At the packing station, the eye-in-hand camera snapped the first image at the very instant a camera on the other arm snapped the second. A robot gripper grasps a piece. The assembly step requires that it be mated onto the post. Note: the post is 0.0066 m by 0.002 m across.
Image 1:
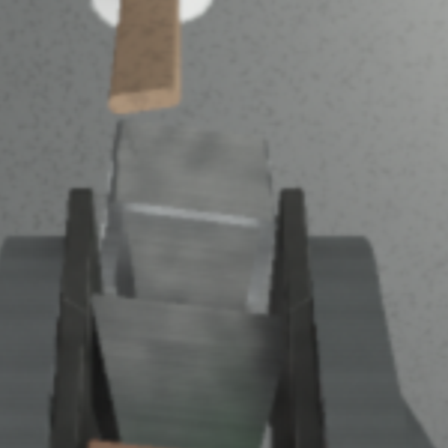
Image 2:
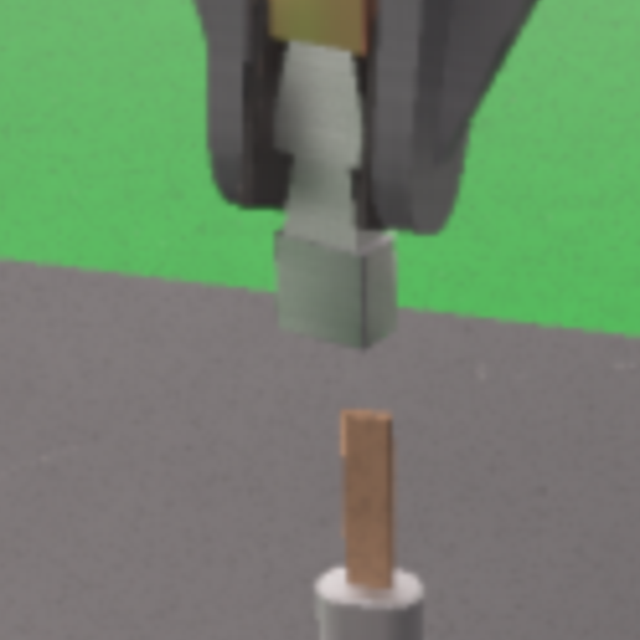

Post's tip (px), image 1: (144,100)
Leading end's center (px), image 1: (186,167)
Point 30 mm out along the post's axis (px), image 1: (131,308)
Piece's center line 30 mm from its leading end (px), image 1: (186,420)
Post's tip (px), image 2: (366,413)
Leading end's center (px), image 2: (337,329)
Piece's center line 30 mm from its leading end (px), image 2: (330,86)
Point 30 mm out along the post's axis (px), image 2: (361,181)
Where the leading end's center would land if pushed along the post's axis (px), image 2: (340,406)
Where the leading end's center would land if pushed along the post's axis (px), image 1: (186,106)
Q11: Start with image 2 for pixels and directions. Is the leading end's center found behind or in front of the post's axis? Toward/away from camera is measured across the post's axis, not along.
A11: Behind
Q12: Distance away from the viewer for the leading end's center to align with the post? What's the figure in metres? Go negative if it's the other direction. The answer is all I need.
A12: -0.002
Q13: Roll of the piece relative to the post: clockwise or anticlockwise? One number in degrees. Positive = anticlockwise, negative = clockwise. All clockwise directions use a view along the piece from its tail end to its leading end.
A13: -18
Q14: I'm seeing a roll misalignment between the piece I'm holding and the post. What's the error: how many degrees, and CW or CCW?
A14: 18° CW
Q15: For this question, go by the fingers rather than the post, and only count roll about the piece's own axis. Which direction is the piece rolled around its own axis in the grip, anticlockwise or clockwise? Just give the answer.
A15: Clockwise
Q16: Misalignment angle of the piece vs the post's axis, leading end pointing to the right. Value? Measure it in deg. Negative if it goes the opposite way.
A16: 0
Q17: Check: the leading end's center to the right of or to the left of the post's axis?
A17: Left
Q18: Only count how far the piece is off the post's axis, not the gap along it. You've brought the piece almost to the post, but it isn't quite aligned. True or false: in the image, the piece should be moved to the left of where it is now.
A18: False
